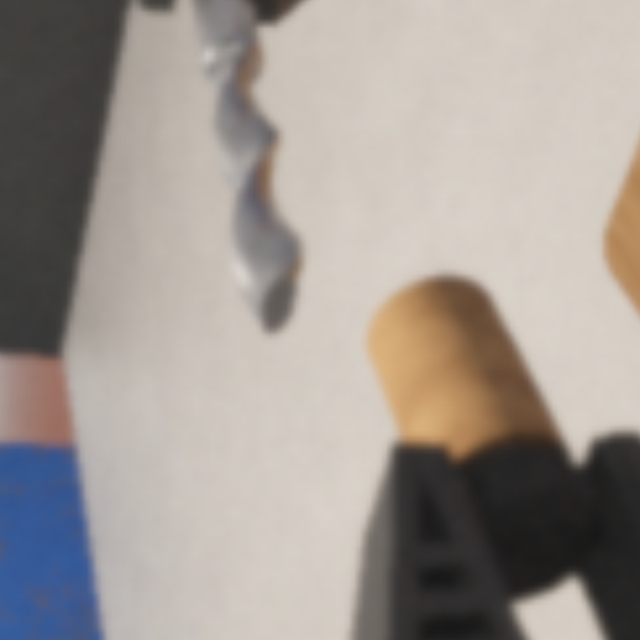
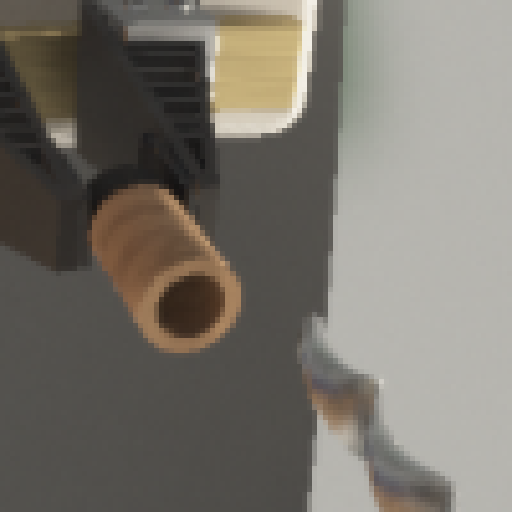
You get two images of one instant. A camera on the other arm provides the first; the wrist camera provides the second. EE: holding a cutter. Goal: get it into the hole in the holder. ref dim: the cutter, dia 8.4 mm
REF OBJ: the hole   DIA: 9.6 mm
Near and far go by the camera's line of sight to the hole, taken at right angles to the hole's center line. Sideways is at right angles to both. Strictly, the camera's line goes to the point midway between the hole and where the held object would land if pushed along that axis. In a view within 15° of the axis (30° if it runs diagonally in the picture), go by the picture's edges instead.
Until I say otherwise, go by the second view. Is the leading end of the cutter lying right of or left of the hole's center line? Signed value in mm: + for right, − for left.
+9.7

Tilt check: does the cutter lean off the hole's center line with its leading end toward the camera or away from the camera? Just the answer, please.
Away

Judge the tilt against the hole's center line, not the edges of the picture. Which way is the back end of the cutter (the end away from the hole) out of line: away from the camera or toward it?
Toward it

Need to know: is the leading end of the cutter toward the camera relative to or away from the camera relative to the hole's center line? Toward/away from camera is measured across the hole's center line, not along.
Away

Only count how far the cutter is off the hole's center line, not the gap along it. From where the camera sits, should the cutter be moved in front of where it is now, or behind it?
in front

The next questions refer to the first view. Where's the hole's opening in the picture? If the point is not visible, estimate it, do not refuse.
(432, 329)

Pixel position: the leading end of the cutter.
(278, 305)

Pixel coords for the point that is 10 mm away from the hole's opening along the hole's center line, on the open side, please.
(403, 269)

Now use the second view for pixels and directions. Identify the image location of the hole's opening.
(190, 307)

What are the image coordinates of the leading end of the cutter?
(310, 342)

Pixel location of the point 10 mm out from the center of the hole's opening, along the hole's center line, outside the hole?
(219, 348)

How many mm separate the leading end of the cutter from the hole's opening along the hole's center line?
7.2 mm

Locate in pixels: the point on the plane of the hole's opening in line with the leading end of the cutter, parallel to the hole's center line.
(287, 313)

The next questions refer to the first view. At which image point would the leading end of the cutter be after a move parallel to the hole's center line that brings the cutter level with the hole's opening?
(293, 351)

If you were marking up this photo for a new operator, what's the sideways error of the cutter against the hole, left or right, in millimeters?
Left, 13.5 mm

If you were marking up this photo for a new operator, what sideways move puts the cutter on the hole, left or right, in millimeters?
Right, 13.5 mm
